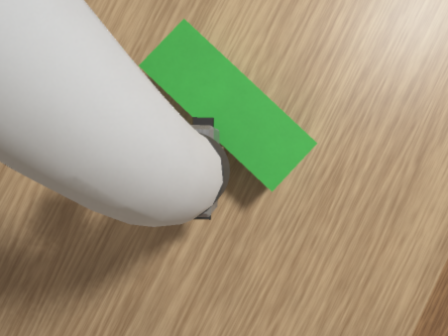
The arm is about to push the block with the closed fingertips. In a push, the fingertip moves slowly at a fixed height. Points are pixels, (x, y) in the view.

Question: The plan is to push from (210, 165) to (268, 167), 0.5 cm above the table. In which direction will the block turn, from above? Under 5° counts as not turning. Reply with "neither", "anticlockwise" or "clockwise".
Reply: anticlockwise
